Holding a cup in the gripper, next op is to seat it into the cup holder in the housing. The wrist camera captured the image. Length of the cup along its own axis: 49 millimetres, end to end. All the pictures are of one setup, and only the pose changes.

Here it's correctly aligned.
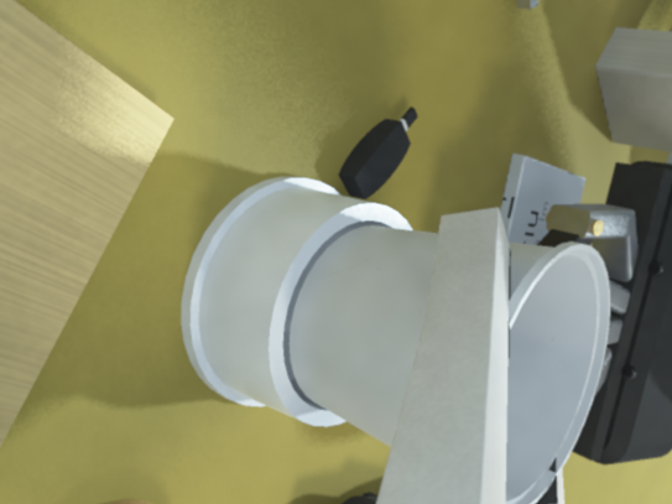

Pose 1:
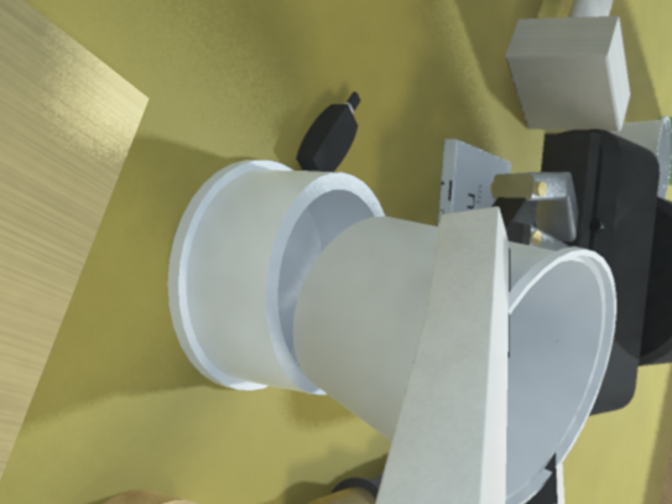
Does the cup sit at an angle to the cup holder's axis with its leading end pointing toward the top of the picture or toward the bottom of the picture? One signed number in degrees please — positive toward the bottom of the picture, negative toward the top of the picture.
-12.9

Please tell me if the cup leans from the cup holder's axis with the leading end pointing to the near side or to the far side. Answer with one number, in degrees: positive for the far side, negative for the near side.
10.3

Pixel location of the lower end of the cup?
[366, 306]

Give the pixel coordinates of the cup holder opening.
[338, 284]

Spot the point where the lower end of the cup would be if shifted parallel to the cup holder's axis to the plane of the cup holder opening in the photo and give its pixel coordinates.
[334, 302]

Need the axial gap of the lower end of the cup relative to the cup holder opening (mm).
9 mm

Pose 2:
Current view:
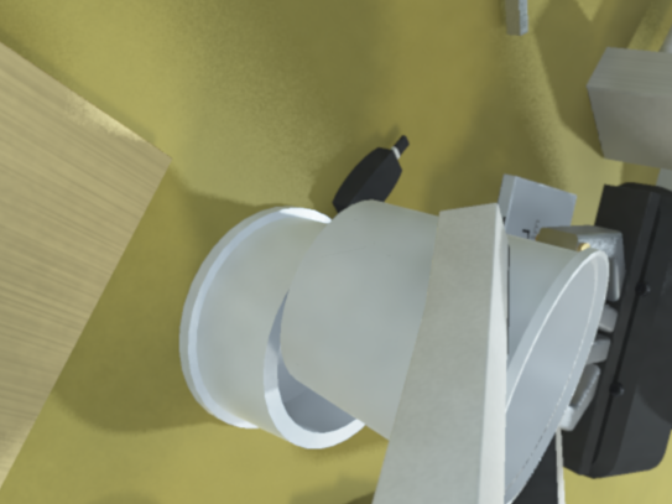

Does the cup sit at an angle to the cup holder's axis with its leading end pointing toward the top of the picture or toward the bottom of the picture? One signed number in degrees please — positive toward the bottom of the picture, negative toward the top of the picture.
-4.9

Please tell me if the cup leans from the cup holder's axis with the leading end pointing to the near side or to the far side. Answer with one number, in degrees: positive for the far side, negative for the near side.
-9.7

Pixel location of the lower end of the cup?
[346, 293]

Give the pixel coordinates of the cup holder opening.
[348, 342]

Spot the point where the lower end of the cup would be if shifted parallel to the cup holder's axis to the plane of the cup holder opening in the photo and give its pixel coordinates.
[329, 287]

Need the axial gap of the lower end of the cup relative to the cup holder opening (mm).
5 mm

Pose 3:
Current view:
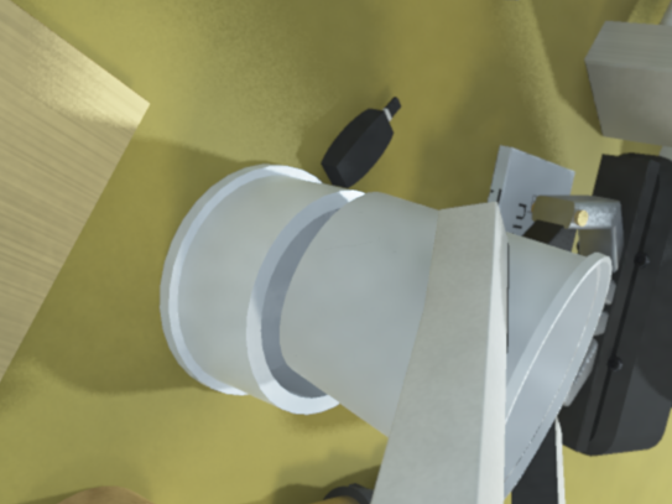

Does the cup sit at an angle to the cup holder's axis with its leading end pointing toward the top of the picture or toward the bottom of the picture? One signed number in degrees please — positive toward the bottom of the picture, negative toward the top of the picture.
-8.0

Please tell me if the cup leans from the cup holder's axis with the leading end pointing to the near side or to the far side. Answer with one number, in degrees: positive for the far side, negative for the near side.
-11.9

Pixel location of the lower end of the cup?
[346, 284]

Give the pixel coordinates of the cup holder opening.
[336, 304]

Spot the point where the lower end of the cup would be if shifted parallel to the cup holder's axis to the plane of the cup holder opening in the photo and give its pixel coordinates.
[324, 277]

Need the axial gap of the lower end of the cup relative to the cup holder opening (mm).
6 mm

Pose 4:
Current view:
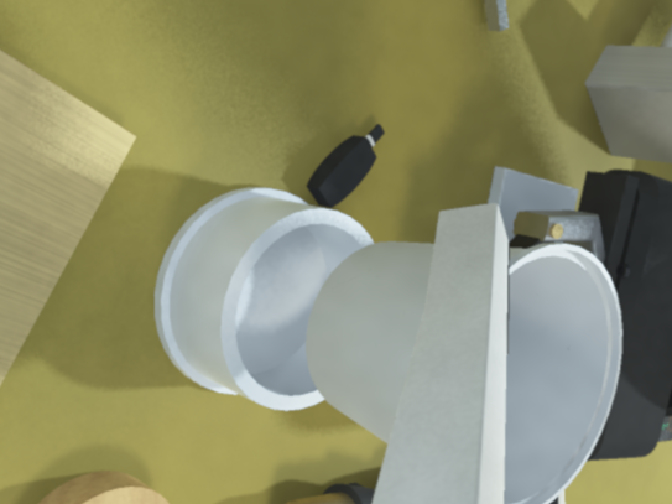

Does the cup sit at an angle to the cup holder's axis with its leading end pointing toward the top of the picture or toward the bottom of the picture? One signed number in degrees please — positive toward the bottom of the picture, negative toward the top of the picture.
0.0

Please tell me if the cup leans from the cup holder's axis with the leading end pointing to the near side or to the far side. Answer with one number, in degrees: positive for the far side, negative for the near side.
6.4

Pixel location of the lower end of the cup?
[381, 329]

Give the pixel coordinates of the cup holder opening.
[311, 311]

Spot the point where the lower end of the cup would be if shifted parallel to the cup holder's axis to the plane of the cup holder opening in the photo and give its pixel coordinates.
[319, 308]

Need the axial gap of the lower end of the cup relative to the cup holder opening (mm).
22 mm

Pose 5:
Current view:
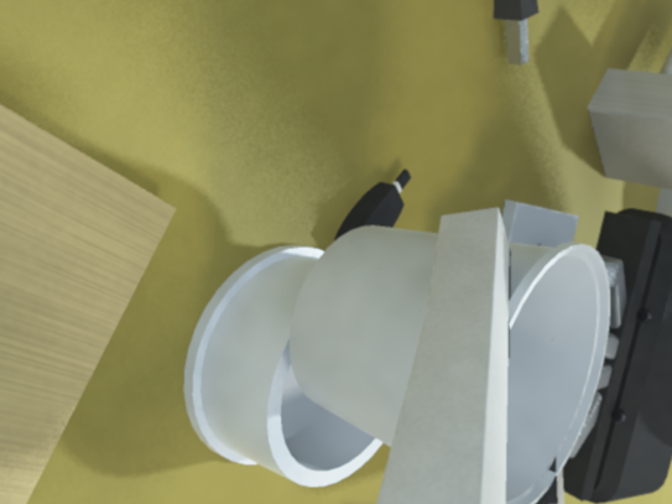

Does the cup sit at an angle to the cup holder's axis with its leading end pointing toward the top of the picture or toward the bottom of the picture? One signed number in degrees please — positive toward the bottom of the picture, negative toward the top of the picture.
-0.1

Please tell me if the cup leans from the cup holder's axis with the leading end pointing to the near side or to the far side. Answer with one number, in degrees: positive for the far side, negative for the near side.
-0.3

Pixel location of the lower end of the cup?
[358, 317]

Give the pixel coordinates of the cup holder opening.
[351, 381]

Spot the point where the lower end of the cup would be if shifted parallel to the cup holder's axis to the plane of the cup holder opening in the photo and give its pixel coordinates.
[350, 314]

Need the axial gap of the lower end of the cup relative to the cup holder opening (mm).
3 mm

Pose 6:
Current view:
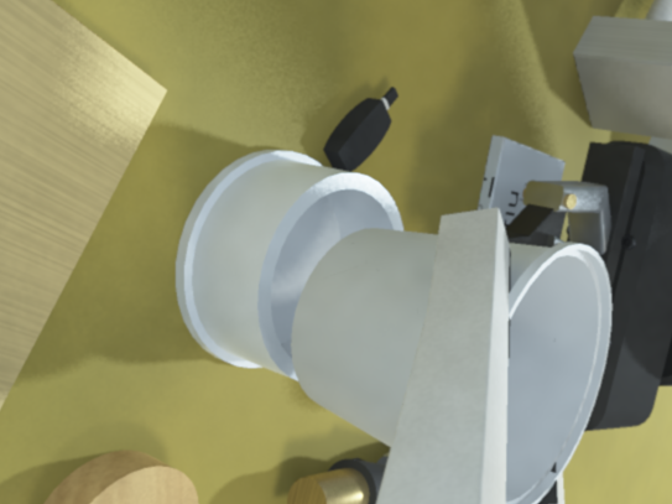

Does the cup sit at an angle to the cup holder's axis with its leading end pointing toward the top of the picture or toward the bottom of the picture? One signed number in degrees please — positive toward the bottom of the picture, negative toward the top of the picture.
-0.5

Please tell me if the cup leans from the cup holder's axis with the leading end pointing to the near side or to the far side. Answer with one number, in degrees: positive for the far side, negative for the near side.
1.9

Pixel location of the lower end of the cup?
[361, 319]

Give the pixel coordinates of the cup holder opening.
[340, 280]

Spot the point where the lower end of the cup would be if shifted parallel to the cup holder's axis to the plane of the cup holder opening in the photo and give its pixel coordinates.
[319, 305]

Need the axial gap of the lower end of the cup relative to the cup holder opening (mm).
13 mm

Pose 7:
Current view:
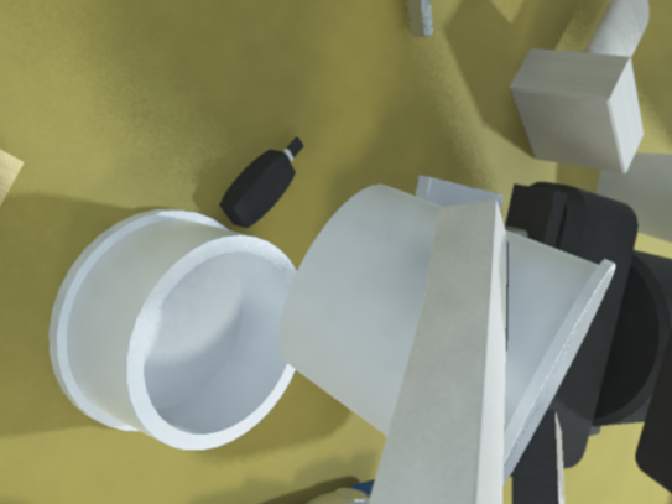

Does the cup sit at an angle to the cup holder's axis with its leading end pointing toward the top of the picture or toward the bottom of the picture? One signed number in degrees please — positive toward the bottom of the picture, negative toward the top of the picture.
-10.4

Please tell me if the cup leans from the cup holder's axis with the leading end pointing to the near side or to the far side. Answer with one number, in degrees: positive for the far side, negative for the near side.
-17.7

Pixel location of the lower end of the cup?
[342, 276]

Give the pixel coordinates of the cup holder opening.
[228, 343]

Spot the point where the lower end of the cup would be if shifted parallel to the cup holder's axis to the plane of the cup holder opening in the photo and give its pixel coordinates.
[236, 246]

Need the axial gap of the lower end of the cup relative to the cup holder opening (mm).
31 mm
